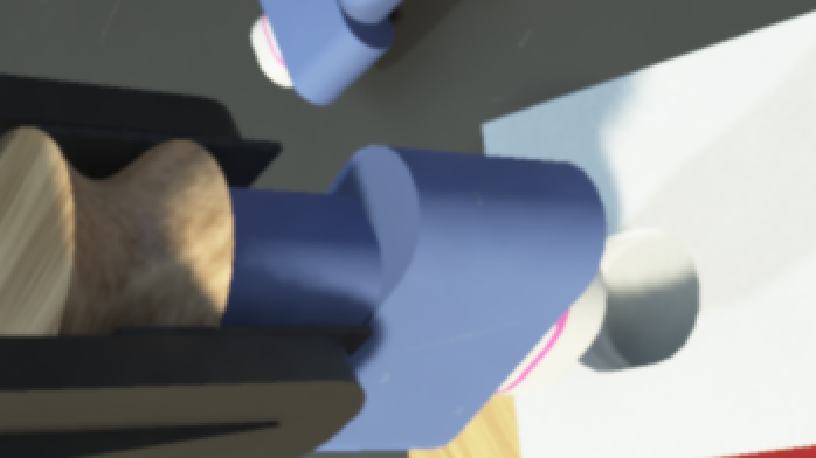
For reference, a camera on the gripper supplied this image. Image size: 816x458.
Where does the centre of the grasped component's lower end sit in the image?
(549,312)

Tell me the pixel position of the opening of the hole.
(625,301)

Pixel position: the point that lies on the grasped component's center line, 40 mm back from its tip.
(136,298)

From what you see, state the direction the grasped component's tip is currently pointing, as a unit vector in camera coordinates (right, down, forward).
[0.86, 0.03, 0.51]

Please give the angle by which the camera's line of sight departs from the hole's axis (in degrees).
41°

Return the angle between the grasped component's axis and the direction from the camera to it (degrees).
49°

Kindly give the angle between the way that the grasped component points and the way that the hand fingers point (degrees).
9°

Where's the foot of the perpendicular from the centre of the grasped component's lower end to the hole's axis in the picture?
(583,301)

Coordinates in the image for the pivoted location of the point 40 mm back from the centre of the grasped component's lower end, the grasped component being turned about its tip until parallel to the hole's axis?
(165,313)

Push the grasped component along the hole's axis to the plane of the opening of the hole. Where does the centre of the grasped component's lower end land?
(590,312)

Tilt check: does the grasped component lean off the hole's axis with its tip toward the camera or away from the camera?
Toward

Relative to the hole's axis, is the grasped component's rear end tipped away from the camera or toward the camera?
Away

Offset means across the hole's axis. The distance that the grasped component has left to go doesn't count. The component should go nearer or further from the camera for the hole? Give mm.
Nearer, 3.8 mm.

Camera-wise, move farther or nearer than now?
Nearer

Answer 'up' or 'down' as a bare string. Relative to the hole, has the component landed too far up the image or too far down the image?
down

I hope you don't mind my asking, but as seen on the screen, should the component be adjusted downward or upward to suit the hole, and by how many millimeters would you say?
Upward, 1.0 mm

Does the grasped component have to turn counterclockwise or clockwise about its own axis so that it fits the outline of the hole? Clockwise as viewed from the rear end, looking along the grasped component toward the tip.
Clockwise

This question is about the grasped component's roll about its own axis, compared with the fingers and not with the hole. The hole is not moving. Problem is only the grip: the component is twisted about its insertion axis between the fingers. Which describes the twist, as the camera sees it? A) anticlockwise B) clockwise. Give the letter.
A

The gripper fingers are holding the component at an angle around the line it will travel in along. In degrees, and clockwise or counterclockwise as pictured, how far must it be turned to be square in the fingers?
4 degrees, clockwise

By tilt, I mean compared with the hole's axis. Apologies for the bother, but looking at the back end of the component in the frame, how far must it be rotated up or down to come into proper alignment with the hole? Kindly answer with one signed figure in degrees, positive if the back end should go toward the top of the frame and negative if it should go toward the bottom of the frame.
-2°

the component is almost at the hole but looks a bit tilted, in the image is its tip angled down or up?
its tip is angled down.
